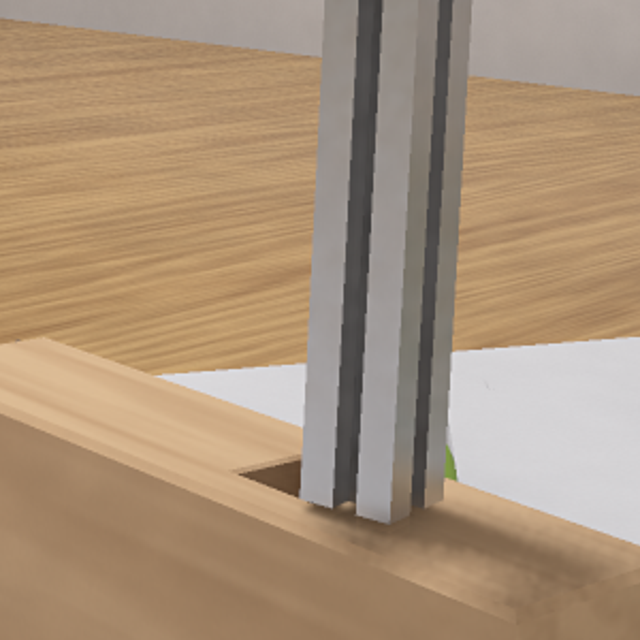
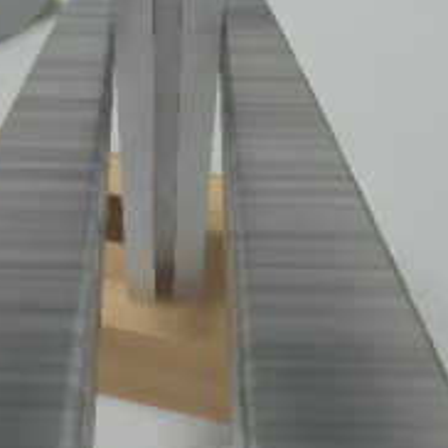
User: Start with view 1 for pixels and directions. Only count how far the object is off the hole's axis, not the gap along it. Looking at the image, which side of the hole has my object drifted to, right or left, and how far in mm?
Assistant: Right, 6 mm
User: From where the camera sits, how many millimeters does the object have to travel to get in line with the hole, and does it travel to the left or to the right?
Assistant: 6 mm, to the left
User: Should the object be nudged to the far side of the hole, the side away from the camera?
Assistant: Yes
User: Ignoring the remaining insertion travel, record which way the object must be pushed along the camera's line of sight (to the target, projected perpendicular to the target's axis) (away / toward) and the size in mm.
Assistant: Away, 9 mm
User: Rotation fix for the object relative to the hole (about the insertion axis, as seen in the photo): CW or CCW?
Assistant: CW
